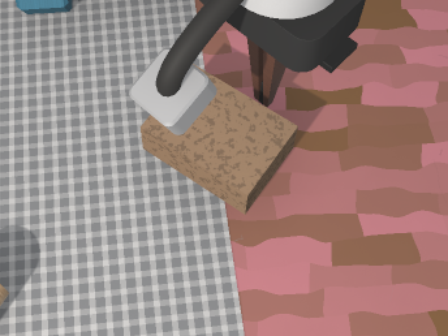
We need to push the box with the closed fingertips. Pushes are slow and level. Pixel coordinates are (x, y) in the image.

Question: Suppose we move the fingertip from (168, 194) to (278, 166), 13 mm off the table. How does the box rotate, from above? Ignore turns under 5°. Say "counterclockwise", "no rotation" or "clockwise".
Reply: counterclockwise
